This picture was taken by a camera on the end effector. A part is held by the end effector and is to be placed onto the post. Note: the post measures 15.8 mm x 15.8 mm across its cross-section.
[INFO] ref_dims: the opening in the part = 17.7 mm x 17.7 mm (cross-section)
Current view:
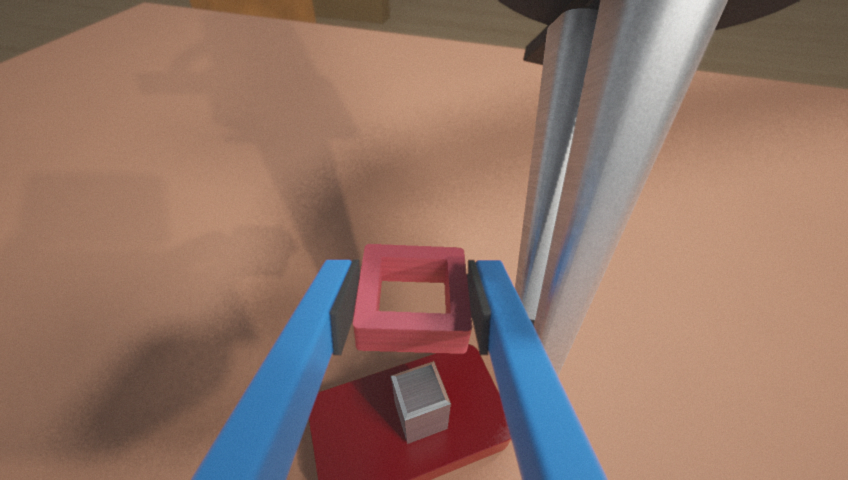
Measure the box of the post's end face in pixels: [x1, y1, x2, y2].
[395, 364, 445, 413]

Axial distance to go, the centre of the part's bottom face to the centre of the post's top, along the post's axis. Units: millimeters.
41.7 mm

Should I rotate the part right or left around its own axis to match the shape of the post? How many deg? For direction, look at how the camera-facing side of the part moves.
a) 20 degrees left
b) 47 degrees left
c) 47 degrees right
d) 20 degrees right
d

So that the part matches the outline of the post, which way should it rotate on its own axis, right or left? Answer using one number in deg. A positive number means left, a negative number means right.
-20

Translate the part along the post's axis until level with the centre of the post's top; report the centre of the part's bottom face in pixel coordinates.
(415, 374)

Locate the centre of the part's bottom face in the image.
(412, 307)

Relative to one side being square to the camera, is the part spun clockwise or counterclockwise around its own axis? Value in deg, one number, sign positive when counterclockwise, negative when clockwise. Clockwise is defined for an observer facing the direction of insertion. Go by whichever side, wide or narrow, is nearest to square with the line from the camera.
2

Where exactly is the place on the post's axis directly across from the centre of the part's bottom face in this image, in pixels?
(419, 322)

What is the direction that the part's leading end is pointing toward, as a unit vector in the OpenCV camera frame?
[-0.06, 0.73, 0.69]

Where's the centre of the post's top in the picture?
(420, 387)

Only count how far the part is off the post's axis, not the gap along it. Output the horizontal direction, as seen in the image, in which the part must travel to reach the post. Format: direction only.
right

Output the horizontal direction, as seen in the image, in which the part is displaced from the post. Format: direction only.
left

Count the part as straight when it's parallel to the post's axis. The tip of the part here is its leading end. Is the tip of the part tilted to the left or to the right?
The tip is tilted to the left.

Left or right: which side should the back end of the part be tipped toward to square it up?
Left

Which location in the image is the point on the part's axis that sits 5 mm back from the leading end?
(413, 295)

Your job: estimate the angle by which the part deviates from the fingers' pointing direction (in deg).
66 degrees

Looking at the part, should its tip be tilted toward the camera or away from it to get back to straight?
away

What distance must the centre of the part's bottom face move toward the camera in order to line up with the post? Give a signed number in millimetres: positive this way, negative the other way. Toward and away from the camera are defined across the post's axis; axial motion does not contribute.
4.8

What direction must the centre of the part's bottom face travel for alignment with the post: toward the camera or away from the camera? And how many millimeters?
toward, 4.8 mm

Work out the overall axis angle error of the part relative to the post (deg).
5 degrees
